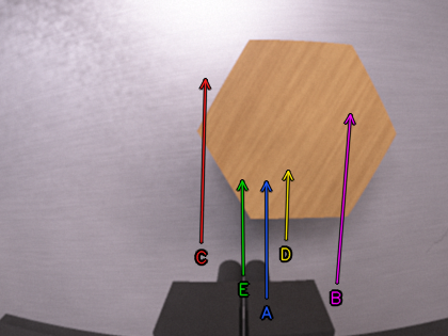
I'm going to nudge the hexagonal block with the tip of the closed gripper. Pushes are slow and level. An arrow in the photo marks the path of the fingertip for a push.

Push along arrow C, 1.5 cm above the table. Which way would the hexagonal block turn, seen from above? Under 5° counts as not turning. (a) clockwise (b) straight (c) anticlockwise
a

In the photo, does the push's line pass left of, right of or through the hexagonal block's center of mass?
Left of it

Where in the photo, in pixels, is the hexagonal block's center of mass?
(294, 128)

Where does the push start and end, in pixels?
From (201, 242) to (205, 79)
